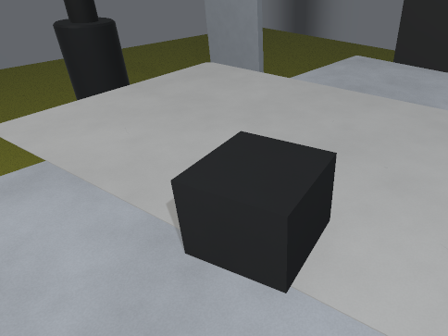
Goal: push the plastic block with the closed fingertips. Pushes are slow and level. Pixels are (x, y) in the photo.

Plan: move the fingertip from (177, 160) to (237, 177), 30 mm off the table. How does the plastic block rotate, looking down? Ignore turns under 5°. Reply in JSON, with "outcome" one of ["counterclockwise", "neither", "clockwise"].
{"outcome": "neither"}
